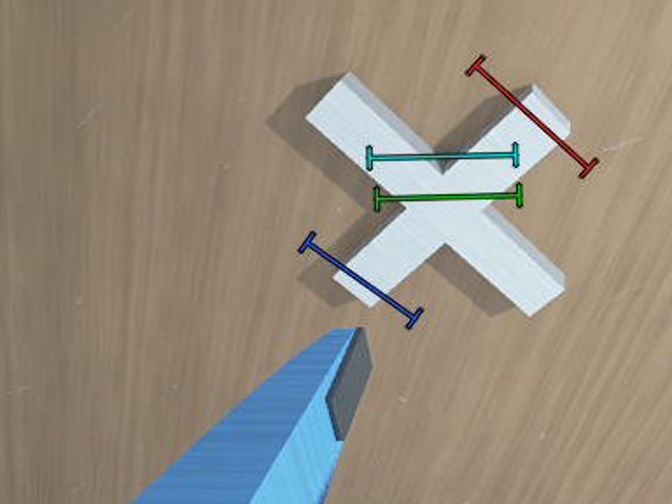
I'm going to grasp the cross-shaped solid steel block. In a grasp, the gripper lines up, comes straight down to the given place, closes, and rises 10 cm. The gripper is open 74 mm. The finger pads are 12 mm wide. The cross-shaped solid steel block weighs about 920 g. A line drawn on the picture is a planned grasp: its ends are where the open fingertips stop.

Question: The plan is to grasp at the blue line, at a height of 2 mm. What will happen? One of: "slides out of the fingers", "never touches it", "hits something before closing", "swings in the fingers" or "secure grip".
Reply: swings in the fingers
